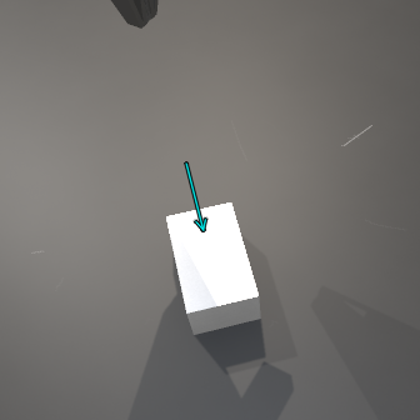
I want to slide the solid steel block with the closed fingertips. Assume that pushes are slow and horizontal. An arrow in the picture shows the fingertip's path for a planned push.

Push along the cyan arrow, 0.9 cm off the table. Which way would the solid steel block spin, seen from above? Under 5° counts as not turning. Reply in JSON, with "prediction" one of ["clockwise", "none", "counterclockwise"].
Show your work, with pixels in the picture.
The push goes from [186, 163] to [203, 229].
In the picture, it goes mostly down.
The center of mass is at [213, 267].
The push's line passes through the center of mass.
Pushing down, through the center of mass, slides it with almost no turn.
Answer: {"prediction": "none"}
